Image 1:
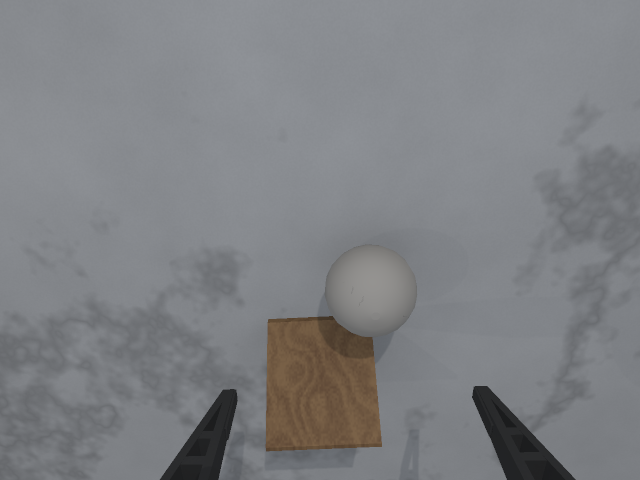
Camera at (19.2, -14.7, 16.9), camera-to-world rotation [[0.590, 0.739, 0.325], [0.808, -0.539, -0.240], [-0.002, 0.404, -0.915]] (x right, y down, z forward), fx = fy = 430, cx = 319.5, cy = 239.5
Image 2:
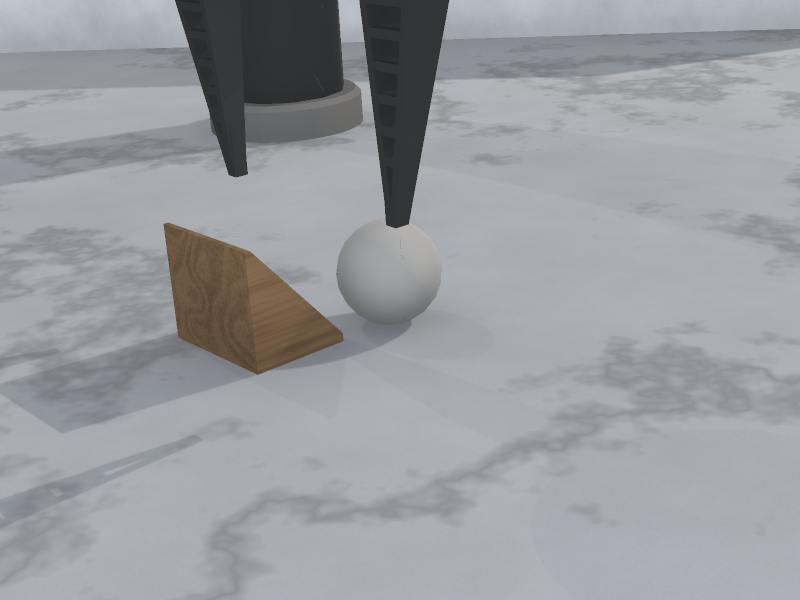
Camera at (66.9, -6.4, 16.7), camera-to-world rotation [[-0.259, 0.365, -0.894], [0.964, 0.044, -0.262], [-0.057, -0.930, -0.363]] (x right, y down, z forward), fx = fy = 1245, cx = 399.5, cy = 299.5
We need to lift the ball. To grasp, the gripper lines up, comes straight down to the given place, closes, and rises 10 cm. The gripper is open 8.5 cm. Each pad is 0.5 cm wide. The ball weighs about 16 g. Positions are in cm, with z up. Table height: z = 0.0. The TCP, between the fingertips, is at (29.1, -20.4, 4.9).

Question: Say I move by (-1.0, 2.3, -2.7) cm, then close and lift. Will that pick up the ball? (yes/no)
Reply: yes

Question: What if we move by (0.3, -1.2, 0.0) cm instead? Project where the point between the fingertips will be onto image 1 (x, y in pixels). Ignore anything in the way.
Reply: (333, 413)

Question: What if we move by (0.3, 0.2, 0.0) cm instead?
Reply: (363, 397)

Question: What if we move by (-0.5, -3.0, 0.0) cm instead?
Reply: (280, 421)

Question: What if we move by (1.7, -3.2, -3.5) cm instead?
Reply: (313, 390)

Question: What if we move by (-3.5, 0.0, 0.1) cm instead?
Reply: (296, 330)

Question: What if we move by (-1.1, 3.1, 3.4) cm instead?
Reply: (437, 408)
